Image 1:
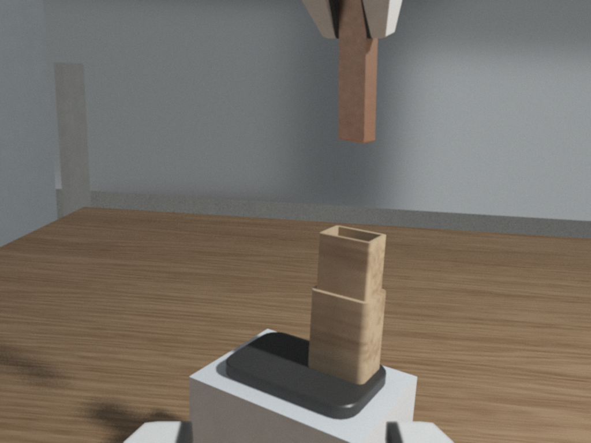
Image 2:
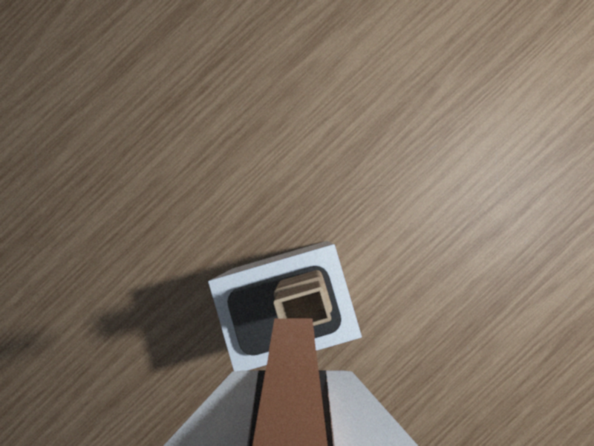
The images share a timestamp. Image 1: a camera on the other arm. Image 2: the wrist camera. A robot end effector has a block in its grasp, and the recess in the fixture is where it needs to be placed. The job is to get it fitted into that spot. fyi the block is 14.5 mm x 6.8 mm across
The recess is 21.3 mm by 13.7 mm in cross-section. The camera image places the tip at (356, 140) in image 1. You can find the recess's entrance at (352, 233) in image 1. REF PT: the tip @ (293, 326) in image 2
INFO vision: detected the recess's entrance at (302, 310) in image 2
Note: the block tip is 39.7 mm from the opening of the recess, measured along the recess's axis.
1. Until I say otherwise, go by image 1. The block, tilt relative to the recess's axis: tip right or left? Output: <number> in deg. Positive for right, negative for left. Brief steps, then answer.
Tip at (356, 140)
50 mm back along its center line: (358, 13)
If it were straight, that would be at (365, 14)
The difference has a component of 6.4 px left
At about 2.55 px/mm, that's 6.4 / 2.55 = 2.5 mm
Its rear end leans asin(2.5 / 50) = 3° that way, so its tip points right
Answer: 3
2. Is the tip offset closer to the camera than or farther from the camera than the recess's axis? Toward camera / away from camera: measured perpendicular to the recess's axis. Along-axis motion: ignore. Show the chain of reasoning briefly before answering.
Tip at (356, 140), recess at (352, 233)
Gap along the axis ≈ 39.7 mm
Pushed straight in, it lands at (350, 231)
Its miss has a component of 2.1 px farther from the camera
Scale that way ≈ 0.61 px/mm
Offset = 2.1 / 0.61 = 3.4 mm
Answer: Farther
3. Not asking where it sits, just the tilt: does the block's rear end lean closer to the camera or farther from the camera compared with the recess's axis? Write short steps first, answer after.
If it were straight, the block would be seen about 84° from end-on
It's seen about 79° from end-on
Its rear end leans 84 - 79 = 5° closer to the camera, so its tip points farther from the camera
Answer: Closer
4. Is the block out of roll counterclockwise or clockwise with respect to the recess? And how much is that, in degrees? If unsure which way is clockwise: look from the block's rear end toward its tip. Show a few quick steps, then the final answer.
Across its tip, its midline runs from (345, 138) to (368, 142)
Matched to the recess, that would run from (342, 139) to (370, 141)
So it's rolled about 16° clockwise
Answer: 16° clockwise
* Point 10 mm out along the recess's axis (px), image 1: (354, 211)
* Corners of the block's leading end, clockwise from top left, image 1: (340, 139), (349, 137), (372, 141), (363, 143)
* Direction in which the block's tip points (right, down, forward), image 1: [0.02, 0.94, 0.33]
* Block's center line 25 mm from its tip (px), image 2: (292, 351)
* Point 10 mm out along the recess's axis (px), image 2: (302, 314)
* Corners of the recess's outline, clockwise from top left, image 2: (277, 303), (319, 290), (327, 318), (285, 330)
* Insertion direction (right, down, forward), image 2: [0.02, 0.02, 1.00]
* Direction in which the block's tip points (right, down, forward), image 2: [0.00, -0.08, 1.00]
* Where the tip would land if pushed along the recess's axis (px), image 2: (295, 307)
